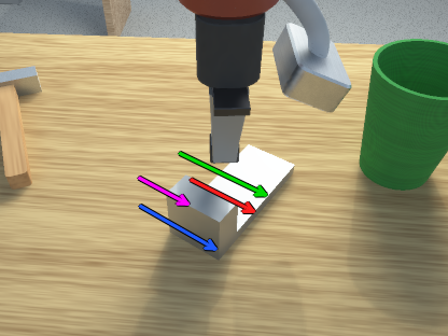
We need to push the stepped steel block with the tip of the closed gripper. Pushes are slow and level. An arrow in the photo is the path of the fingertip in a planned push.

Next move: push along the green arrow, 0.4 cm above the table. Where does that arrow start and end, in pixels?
From (180, 153) to (265, 194)

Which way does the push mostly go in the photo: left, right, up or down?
right

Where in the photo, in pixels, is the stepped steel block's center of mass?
(222, 203)

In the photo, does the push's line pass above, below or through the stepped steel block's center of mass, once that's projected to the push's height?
Above it

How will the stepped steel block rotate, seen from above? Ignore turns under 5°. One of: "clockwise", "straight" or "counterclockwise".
clockwise
